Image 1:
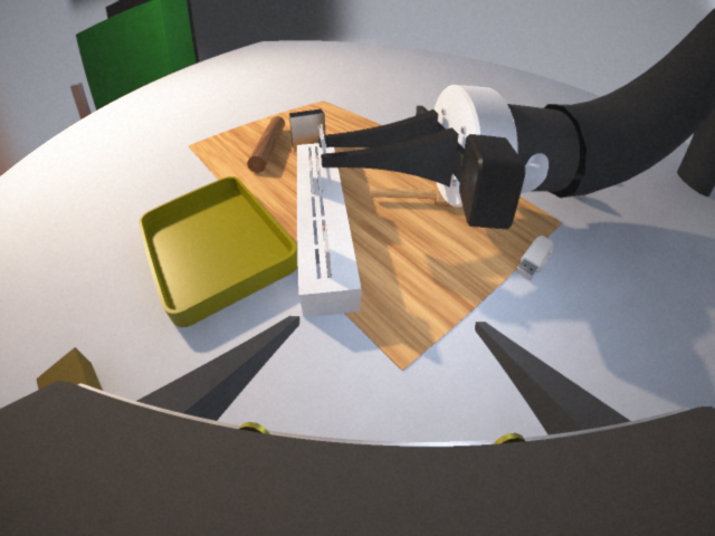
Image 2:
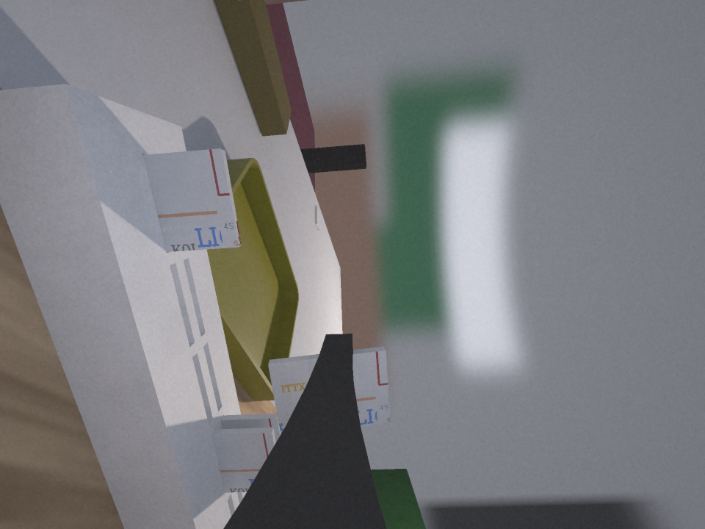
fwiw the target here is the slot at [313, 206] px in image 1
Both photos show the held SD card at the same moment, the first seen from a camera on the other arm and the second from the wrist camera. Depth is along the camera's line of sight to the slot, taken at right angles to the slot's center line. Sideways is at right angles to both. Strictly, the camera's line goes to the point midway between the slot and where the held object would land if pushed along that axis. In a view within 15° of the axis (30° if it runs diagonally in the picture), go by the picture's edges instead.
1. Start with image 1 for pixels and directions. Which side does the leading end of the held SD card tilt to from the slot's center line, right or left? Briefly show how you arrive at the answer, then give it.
Leading end at (328,175)
30 mm back along its center line: (321,134)
If it were straight, that would be at (326,133)
The difference has a component of 5.2 px left
At about 1.66 px/mm, that's 5.2 / 1.66 = 3.1 mm
Its back end leans asin(3.1 / 30) = 6° that way, so its leading end points right
Answer: right
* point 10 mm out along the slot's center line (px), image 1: (312,194)
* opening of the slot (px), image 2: (213,377)
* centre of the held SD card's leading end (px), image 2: (275,399)
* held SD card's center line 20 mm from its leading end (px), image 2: (346,390)
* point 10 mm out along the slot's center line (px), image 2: (243,376)
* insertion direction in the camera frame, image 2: [-1.00, 0.06, 0.04]
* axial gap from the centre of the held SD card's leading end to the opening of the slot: 24.3 mm
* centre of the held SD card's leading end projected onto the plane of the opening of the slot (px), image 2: (191,403)
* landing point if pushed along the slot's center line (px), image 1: (330,205)
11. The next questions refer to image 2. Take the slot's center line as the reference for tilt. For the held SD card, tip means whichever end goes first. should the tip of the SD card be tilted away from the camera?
yes
